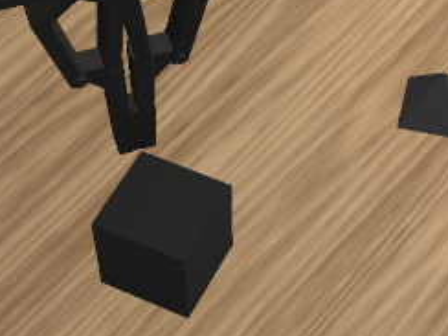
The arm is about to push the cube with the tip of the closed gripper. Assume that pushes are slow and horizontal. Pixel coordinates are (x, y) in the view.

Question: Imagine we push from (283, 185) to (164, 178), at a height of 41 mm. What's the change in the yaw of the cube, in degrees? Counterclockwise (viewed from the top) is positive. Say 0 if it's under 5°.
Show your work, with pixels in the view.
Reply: In the view, it goes mostly left.
The center of mass is at (165, 234). Projected to the push's height, it's at (162, 210).
The push's line passes above the center of mass.
Pushing left, above the center of mass, turns it counterclockwise.
Answer: 37
